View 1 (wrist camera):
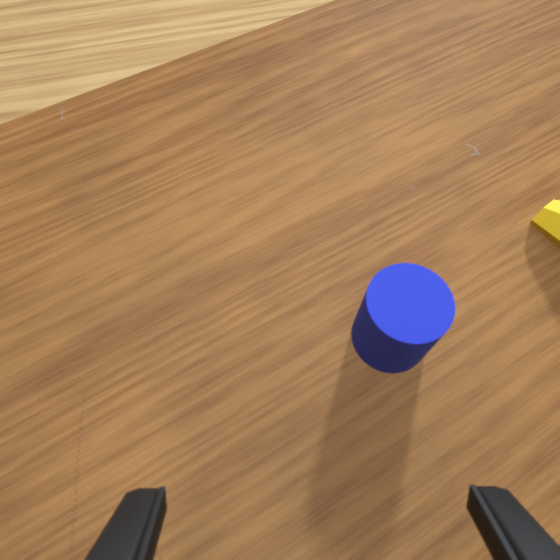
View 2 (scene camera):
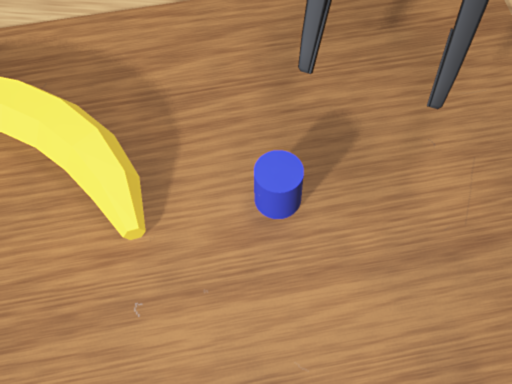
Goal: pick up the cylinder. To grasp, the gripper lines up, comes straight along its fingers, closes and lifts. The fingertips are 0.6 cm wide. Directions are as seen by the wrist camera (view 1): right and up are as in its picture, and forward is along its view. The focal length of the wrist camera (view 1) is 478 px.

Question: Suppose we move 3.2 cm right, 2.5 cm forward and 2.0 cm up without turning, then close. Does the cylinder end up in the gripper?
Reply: No

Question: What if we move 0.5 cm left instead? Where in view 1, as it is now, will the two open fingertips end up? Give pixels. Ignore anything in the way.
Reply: (141, 497) and (442, 495)

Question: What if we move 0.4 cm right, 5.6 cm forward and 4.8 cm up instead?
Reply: (220, 269) and (411, 270)

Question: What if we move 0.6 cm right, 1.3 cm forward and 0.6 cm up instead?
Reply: (203, 447) and (469, 446)

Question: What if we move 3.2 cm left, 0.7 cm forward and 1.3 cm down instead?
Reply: (27, 541) and (308, 539)

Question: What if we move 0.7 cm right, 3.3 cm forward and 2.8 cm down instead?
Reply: (221, 546) and (446, 544)

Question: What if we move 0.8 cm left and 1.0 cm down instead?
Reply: (129, 545) and (430, 543)
